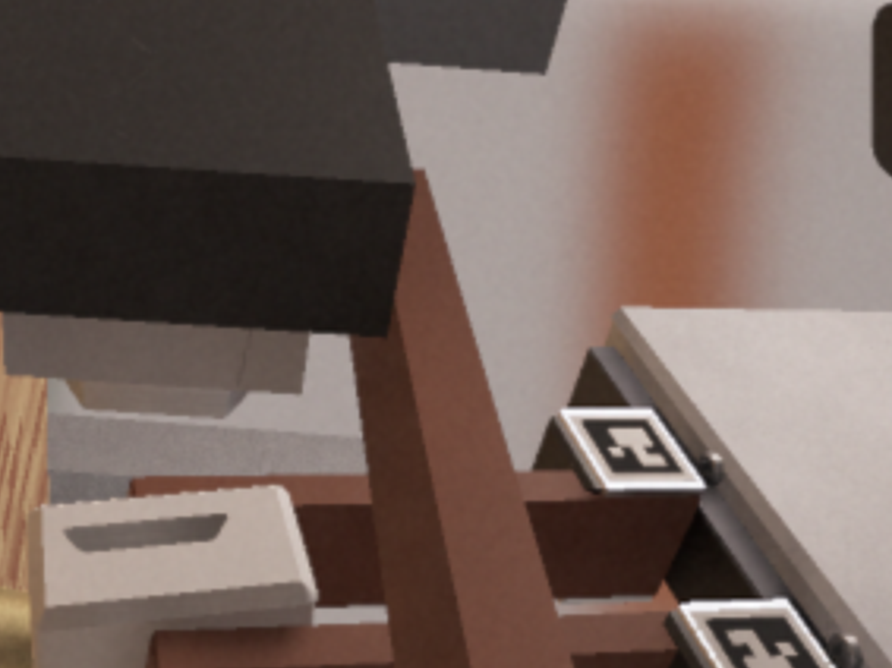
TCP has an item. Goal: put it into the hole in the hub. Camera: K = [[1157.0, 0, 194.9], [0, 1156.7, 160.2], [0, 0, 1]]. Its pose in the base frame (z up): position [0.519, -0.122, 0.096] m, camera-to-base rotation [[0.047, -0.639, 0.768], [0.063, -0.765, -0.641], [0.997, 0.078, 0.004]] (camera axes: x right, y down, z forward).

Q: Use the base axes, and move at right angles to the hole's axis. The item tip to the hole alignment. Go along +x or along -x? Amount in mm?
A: +x, 5.3 mm

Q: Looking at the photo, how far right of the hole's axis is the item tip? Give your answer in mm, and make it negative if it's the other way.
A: 0.8

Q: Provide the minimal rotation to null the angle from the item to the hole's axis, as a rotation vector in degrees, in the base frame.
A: [-1, 0, -2]

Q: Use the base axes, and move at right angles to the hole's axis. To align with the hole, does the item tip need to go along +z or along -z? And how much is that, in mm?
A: -z, 1.1 mm

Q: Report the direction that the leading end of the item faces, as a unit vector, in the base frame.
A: [-0.14, -0.99, 0.01]

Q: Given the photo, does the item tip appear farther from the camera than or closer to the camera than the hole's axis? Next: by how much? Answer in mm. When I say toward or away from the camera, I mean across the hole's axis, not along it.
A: Closer, 5.4 mm

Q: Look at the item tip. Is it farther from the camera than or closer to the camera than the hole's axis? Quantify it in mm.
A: Closer, 5.4 mm

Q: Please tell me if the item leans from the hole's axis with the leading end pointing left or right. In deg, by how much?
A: Left, 1°

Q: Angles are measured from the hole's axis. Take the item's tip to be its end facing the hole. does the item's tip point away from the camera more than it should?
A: yes

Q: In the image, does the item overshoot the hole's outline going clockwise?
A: Yes.

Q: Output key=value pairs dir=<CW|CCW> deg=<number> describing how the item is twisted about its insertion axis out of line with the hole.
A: dir=CW deg=10

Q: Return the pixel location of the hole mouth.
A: (147, 533)

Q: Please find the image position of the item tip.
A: (155, 403)

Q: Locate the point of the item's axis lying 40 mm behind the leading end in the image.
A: (170, 97)

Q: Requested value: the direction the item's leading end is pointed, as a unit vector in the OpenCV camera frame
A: [-0.05, 0.85, 0.53]

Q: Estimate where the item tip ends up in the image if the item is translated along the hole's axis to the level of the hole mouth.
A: (152, 566)

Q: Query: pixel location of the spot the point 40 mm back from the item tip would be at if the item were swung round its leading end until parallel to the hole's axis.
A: (160, 89)
